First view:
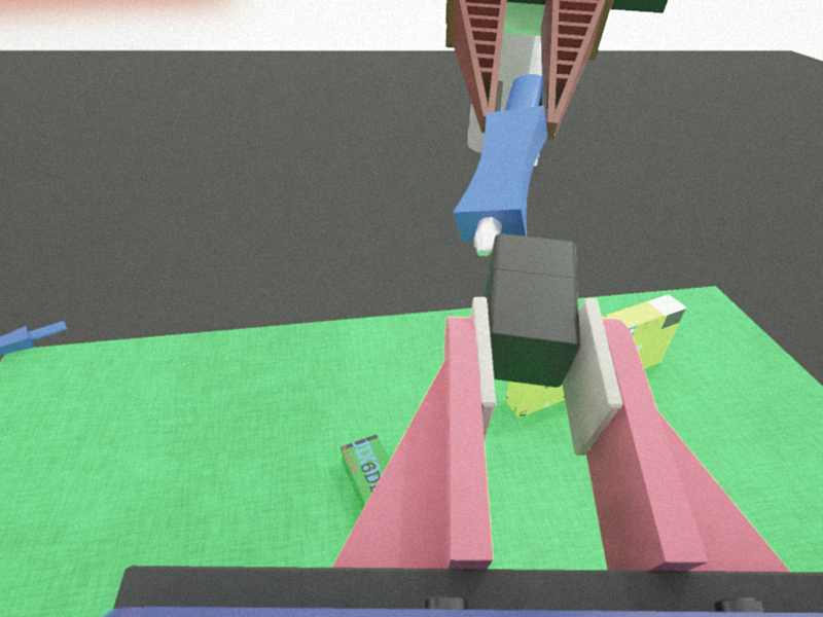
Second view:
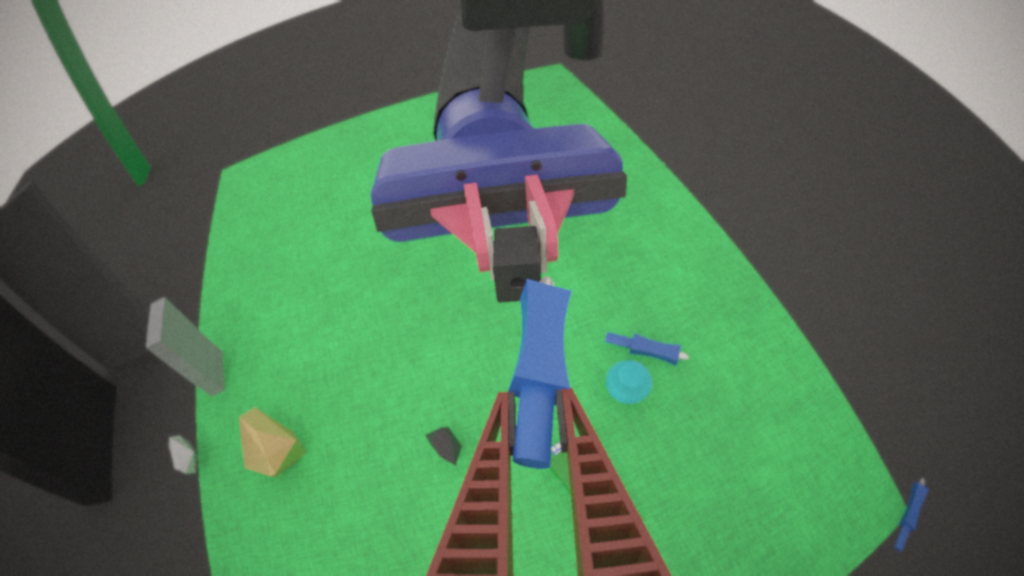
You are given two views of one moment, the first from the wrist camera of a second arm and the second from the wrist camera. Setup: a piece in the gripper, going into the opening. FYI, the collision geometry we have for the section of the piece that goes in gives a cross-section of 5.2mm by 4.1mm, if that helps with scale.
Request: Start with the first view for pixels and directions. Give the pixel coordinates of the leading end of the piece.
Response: (482, 253)
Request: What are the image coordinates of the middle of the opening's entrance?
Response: (528, 264)
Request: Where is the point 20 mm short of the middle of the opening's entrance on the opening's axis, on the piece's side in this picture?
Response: (530, 200)
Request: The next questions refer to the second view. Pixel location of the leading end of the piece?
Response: (546, 278)
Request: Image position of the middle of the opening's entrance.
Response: (518, 283)
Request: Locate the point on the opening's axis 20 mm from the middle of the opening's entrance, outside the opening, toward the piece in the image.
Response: (519, 324)
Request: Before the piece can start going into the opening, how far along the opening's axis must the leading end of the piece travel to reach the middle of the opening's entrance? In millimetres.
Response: 0.3 mm
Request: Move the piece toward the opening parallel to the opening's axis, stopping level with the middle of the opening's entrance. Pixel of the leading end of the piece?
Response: (546, 278)
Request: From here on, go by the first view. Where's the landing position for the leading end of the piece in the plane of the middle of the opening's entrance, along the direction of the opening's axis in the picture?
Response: (482, 254)
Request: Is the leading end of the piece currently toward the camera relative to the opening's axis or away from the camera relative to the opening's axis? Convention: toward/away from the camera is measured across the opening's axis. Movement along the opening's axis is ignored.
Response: Toward
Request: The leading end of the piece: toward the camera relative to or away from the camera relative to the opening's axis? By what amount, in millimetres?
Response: Toward, 2.5 mm
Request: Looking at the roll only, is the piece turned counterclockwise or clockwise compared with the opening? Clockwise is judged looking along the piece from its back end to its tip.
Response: Clockwise
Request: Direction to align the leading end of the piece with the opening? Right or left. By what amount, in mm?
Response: Right, 9.6 mm
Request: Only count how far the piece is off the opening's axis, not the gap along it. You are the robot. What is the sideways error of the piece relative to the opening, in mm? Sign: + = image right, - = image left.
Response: -9.6 mm
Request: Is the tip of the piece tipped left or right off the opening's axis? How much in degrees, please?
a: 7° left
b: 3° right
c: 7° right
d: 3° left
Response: a
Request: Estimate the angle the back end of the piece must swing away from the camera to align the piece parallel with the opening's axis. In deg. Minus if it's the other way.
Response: -1
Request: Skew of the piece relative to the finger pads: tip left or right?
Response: Left
